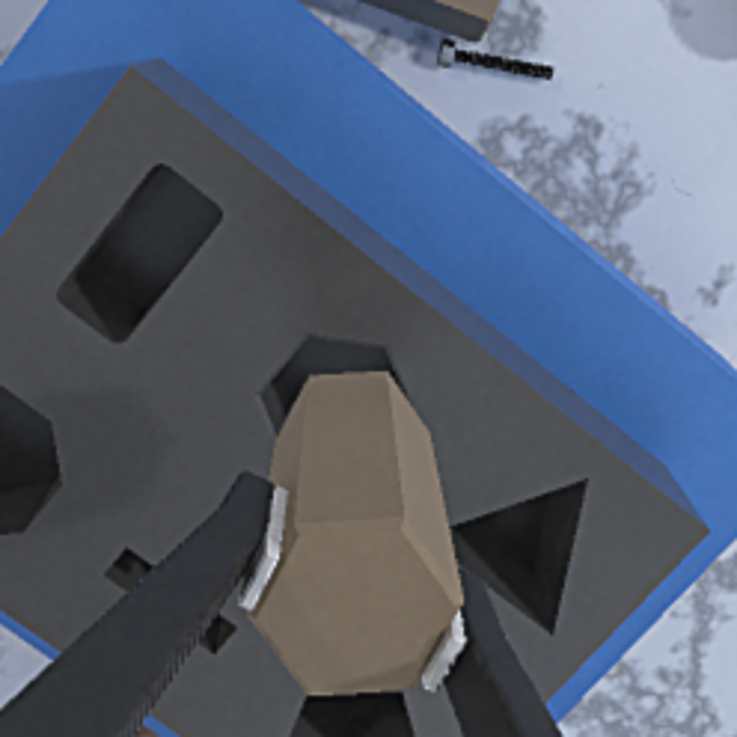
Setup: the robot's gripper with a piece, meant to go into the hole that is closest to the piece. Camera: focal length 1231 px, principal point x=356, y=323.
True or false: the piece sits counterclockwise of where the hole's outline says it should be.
True.

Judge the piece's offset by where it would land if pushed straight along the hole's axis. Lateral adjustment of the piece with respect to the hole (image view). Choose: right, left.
Left

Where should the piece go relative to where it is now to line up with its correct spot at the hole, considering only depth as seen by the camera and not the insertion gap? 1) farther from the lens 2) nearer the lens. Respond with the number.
1

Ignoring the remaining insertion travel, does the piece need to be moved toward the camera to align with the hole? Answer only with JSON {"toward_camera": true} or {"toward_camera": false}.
{"toward_camera": false}

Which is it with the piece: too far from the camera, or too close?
Too close to the camera, 6 mm.
